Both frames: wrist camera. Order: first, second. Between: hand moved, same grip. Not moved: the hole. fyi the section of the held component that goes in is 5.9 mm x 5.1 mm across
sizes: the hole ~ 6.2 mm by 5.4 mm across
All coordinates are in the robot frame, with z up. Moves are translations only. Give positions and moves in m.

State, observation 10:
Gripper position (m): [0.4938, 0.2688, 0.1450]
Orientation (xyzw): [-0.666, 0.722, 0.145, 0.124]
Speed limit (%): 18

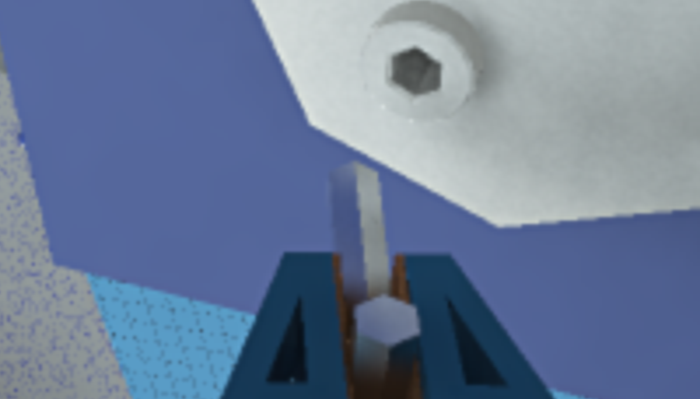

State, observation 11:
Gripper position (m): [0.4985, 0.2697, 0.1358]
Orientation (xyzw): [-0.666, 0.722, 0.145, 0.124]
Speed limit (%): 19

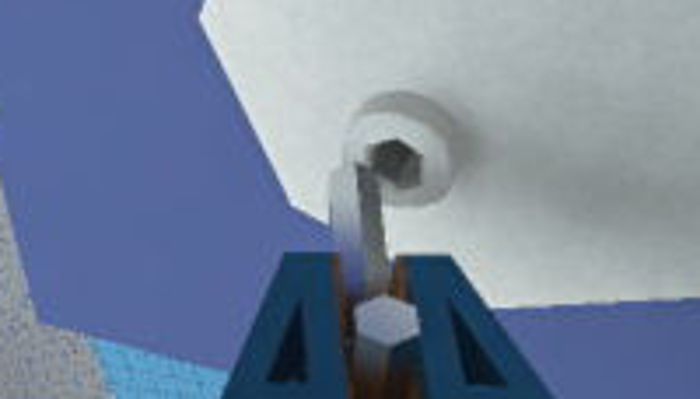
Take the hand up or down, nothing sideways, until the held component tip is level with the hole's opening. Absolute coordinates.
[0.4985, 0.2697, 0.1348]

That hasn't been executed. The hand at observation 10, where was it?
[0.4938, 0.2688, 0.1450]

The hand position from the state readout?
[0.4985, 0.2697, 0.1358]

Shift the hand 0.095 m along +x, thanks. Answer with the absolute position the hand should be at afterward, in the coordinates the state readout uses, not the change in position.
[0.5935, 0.2697, 0.1358]
